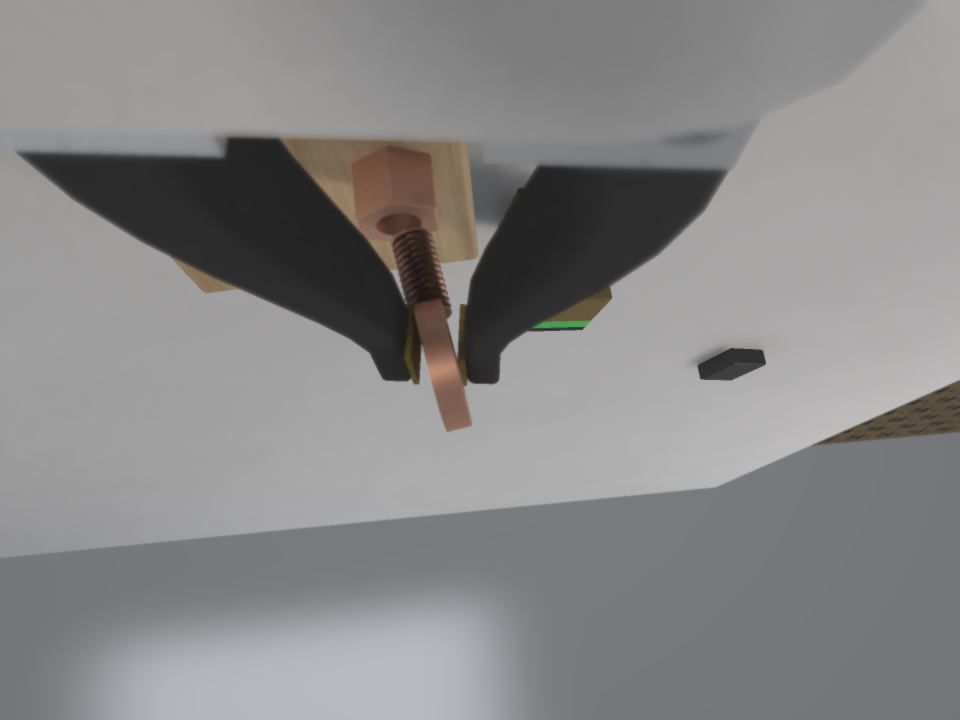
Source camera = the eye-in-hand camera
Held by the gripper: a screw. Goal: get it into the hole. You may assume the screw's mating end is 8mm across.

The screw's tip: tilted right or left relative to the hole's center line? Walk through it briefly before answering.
Tip at (411, 237)
30 mm back along its center line: (449, 388)
If it were straight, that would be at (427, 393)
The difference has a component of 22.5 px right
At about 5.8 px/mm, that's 22.5 / 5.8 = 3.9 mm
Its back end leans asin(3.9 / 30) = 7° that way, so its tip points left
Answer: Left
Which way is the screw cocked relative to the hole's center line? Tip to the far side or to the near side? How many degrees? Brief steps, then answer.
If it were straight, the screw would be seen about 63° from end-on
It's seen about 63° from end-on
Its back end leans 63 - 63 = 0°
Answer: 0 deg
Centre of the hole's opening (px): (399, 224)
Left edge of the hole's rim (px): (375, 226)
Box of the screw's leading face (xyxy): [390, 226, 431, 247]
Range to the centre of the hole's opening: 15.6 cm
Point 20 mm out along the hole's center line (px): (408, 325)
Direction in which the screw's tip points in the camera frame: [-0.25, -0.92, 0.31]
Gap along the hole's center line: 2.9 mm
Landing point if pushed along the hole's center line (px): (409, 223)
